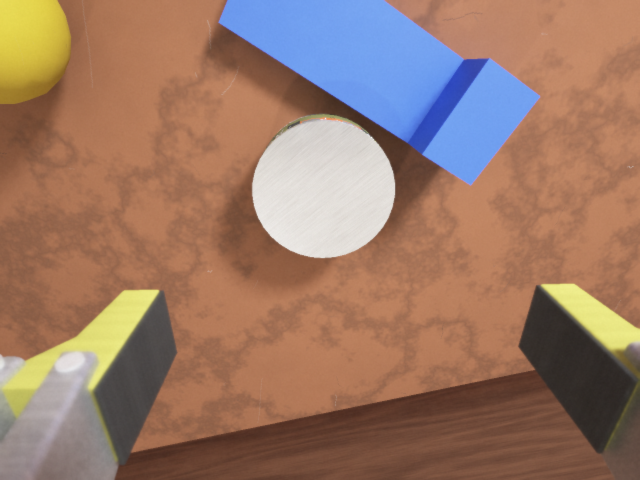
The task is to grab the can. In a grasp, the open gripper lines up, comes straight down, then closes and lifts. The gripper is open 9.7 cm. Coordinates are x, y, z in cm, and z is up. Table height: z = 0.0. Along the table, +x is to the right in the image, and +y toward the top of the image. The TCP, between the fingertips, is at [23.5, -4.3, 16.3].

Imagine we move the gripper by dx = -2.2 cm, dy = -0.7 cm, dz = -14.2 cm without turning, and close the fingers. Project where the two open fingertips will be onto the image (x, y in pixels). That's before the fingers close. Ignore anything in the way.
[215, 188] and [369, 187]

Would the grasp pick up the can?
No.

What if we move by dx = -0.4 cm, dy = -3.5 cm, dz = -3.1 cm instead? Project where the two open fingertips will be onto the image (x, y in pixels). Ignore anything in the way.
[203, 346] and [452, 341]

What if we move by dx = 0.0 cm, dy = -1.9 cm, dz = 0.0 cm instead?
[182, 374] and [511, 368]

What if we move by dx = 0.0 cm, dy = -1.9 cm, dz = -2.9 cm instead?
[207, 314] and [472, 309]

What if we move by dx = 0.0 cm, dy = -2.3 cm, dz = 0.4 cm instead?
[179, 396] and [515, 389]
